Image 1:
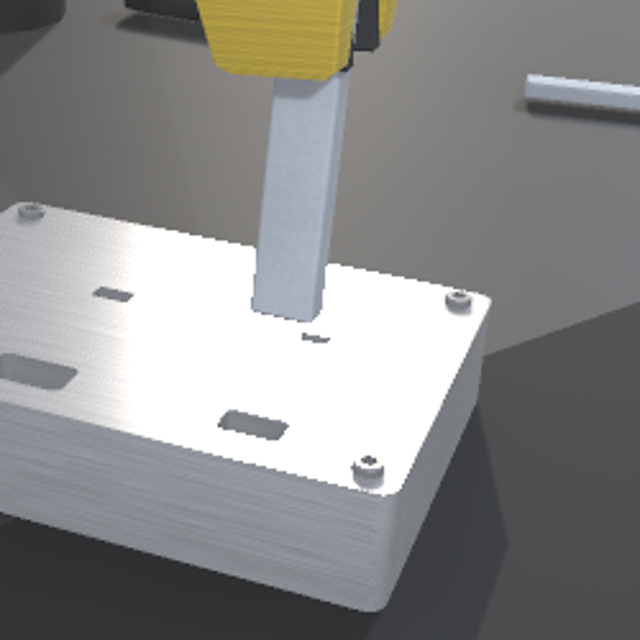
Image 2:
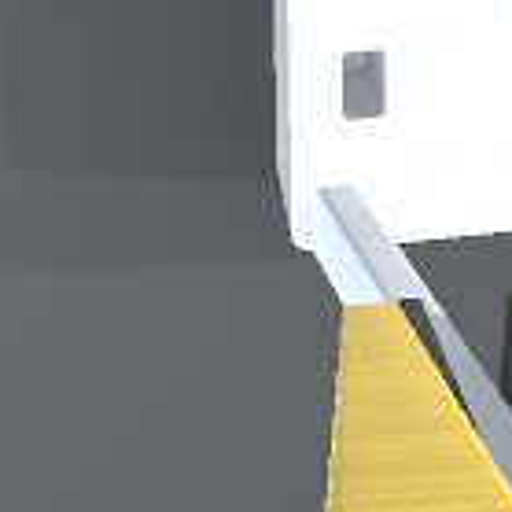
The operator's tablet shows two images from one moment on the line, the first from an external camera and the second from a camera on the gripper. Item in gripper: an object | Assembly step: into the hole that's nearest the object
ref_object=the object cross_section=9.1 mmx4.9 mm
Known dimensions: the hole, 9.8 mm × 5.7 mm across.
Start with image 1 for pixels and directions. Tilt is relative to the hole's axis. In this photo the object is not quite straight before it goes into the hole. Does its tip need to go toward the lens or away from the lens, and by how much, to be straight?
Away from the lens, 9°

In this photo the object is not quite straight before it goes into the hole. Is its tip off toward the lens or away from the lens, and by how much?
Toward the lens, 9°

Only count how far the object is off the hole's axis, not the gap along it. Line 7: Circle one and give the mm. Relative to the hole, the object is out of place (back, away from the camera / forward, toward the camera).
Forward, toward the camera, 8.5 mm

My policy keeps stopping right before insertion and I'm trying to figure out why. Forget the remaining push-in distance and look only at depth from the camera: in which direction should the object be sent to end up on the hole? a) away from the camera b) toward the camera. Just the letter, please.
a

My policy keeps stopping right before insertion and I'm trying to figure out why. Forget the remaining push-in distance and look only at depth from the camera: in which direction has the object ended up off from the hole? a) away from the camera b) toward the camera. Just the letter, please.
b

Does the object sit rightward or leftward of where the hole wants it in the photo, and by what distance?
Rightward, 3.6 mm

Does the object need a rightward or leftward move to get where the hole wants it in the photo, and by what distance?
Leftward, 3.6 mm

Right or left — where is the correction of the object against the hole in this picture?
Left

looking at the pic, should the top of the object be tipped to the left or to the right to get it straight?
left

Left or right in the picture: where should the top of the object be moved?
Left

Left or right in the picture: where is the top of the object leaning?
Right
